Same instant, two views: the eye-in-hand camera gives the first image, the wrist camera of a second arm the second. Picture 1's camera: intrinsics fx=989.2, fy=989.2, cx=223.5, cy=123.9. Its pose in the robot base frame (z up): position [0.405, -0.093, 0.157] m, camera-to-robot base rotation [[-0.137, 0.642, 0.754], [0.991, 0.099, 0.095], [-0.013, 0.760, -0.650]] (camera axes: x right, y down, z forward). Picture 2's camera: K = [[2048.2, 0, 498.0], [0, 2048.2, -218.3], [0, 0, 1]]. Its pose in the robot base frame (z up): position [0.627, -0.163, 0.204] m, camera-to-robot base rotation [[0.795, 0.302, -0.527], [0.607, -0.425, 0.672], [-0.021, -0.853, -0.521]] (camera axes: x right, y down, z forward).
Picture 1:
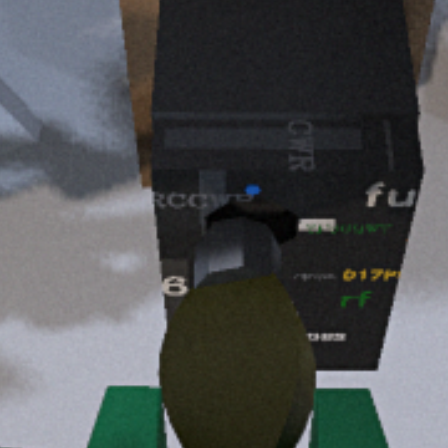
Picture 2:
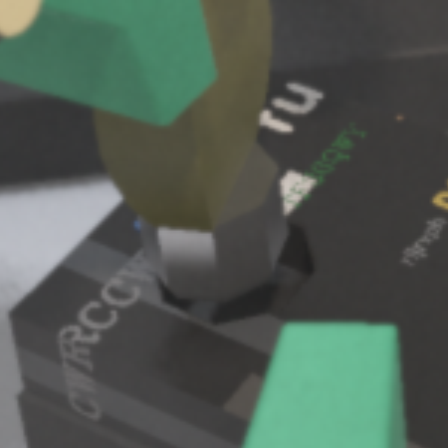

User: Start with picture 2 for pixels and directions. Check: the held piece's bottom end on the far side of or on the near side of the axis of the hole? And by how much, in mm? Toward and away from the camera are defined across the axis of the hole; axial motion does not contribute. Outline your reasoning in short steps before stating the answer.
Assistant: Picture 2: leading end at [219, 260], hole at [235, 262]
Picture 1: leading end at [238, 239], hole at [251, 227]
Let g be the gap along the axis, d the offset away from picture 2's camera, and s the offset to the right in picture 2
s ≈ -1.3 mm
In picture 2 it looks 0.4 mm out along the axis: 0.72 g + 0.69 d = 0.4
In picture 1 it looks 1.6 mm out along the axis: 0.82 g - 0.36 d + 0.44 s = 1.6
Solving: g = 2.0 mm, d = -1.5 mm
=> 1.5 mm to the near side
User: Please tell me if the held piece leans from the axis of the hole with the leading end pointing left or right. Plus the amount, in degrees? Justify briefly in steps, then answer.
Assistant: Leading end at [219, 260]
10 mm back along its center line: [204, 172]
If it were straight, that would be at [208, 174]
The difference has a component of 3.8 px left
At about 11.9 px/mm, that's 3.8 / 11.9 = 0.3 mm
Its tail end leans asin(0.3 / 10) = 2° that way, so its leading end points right
=> 2 deg right
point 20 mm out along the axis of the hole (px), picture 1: [252, 350]
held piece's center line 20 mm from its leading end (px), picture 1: [237, 360]
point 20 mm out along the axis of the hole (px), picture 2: [214, 87]
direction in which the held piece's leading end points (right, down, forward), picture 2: [0.06, 0.86, 0.50]
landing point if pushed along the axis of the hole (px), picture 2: [221, 276]
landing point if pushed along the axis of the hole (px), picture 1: [238, 227]
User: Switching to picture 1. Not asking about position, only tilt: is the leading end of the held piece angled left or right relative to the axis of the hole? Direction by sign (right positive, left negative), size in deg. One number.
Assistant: 0
